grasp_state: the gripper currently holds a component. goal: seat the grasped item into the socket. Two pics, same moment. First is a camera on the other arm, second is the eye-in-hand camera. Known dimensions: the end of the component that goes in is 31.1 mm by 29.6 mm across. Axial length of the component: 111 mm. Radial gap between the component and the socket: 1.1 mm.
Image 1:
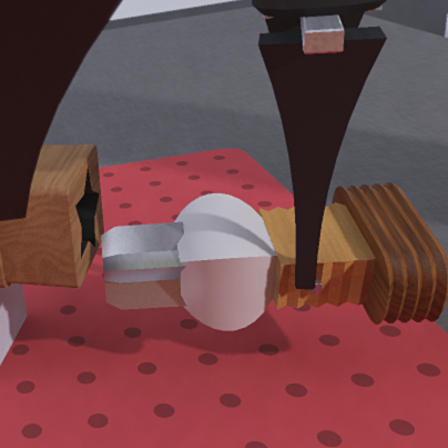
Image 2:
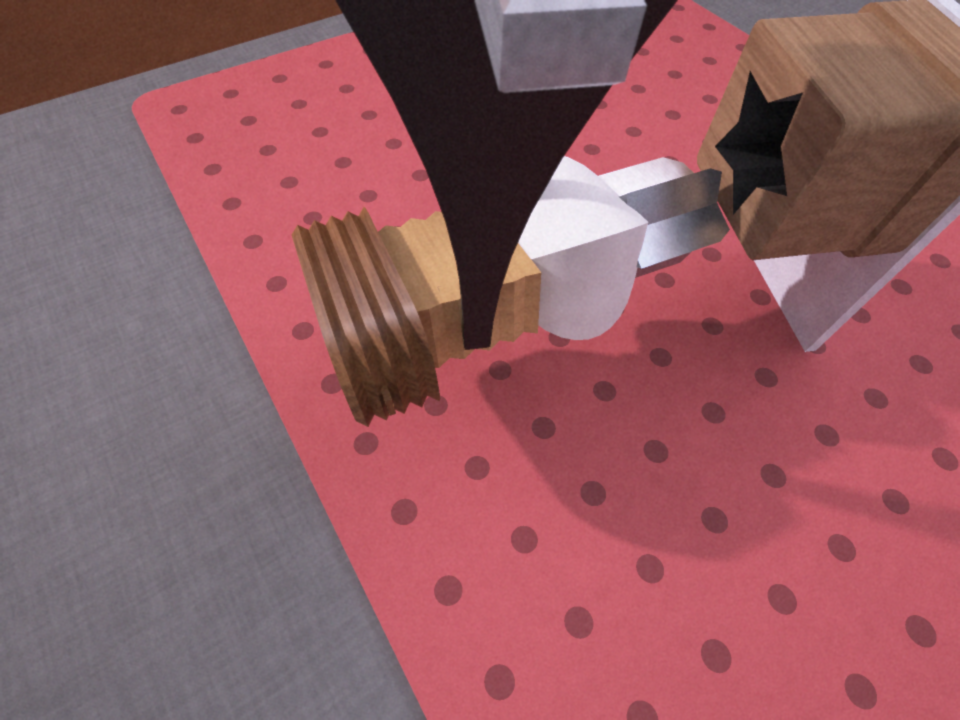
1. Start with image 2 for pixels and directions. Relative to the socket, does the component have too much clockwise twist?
No.
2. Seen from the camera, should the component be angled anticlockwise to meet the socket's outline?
No
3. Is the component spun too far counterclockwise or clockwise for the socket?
Counterclockwise
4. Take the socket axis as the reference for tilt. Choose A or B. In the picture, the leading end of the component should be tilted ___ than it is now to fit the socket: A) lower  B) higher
A
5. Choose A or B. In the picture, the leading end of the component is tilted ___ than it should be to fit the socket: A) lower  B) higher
B
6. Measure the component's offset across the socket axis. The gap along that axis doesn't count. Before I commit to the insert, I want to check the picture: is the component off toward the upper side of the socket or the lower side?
It's off toward the lower side in the picture.
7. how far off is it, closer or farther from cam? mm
farther, 16.6 mm
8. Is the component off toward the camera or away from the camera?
away from the camera
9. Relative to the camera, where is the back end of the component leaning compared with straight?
Toward the camera
